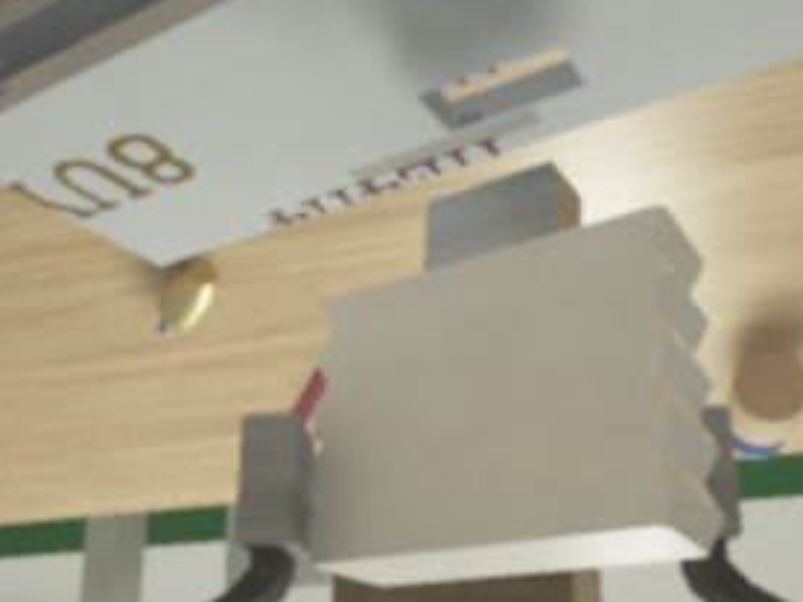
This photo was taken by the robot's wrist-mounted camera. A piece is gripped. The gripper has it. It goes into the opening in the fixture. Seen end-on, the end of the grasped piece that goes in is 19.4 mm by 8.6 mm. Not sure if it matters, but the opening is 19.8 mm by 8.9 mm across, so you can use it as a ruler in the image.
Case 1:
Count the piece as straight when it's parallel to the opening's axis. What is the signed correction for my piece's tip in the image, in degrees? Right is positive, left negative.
-2°

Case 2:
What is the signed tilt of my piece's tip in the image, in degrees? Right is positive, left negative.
2°

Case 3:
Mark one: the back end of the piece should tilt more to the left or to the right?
right

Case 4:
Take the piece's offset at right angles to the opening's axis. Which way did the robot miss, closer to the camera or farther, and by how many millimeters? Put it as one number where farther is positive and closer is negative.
+11 mm

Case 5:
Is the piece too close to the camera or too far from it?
Too far

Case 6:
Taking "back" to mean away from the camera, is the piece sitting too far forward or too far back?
too far back

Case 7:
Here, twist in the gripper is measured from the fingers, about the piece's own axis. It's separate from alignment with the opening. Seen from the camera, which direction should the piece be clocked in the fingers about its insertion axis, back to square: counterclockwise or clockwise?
clockwise

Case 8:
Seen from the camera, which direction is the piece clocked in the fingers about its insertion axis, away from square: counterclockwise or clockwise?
counterclockwise

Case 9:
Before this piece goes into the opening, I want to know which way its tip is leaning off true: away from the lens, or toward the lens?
Away from the lens
